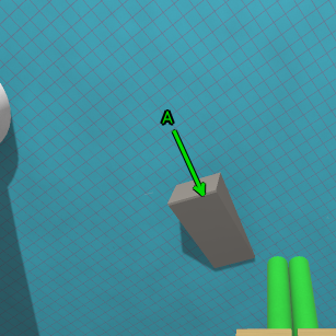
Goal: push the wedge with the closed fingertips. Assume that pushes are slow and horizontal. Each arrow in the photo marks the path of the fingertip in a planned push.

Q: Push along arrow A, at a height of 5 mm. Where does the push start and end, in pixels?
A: From (174, 131) to (202, 193)

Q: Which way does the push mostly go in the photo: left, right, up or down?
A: down

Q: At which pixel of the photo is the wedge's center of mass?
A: (210, 217)

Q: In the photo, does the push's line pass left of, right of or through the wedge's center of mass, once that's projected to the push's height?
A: Through it

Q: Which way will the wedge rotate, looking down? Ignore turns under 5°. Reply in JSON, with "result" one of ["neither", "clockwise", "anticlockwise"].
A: {"result": "neither"}
